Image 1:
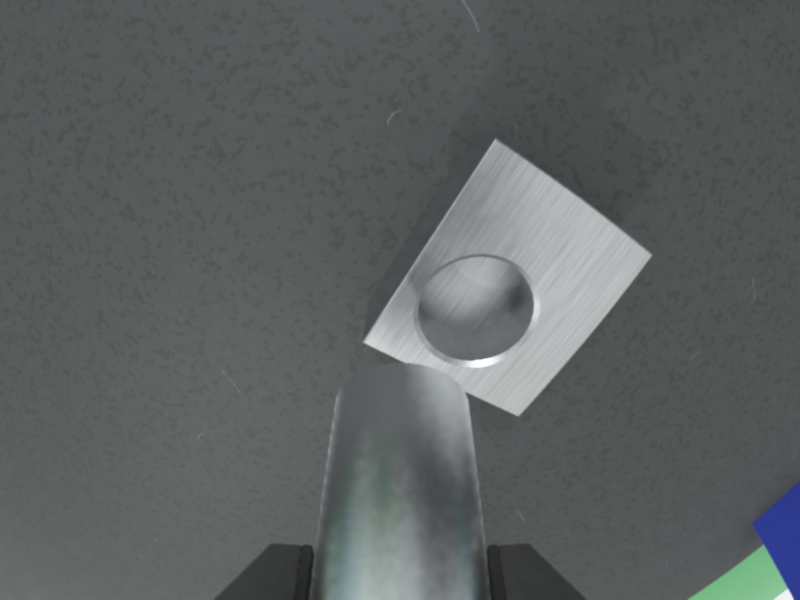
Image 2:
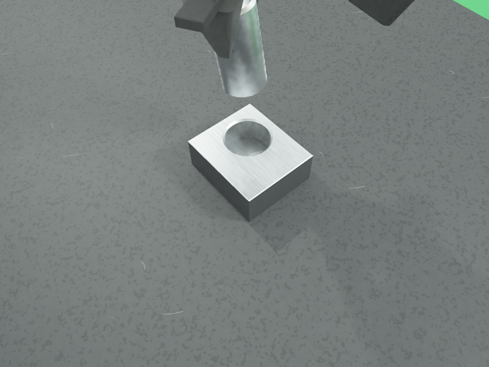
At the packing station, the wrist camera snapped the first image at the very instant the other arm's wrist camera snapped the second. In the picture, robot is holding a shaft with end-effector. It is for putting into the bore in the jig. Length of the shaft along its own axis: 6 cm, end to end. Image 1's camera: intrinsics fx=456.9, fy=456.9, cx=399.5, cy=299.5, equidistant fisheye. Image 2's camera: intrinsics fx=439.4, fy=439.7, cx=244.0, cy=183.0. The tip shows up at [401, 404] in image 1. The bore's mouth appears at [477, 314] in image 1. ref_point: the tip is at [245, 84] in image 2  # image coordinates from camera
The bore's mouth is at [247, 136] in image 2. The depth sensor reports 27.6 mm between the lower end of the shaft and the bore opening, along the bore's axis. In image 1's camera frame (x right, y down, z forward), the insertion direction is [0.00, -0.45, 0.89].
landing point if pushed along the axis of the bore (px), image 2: [245, 113]
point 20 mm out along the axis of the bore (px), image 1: [490, 354]
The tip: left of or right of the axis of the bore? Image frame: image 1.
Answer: left
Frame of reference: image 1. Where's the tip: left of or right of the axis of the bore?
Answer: left
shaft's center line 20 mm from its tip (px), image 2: [240, 59]
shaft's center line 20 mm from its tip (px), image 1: [401, 477]
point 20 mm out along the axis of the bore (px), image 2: [247, 116]
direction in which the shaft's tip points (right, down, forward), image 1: [0.01, -0.57, 0.82]
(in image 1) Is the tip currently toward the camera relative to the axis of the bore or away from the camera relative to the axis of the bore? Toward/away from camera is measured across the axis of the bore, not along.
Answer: away
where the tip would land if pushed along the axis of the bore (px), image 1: [401, 341]
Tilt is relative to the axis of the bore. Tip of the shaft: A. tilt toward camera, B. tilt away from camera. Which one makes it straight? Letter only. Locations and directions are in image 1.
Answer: B
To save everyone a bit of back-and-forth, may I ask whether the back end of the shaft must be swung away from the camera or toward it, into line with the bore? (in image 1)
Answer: Toward
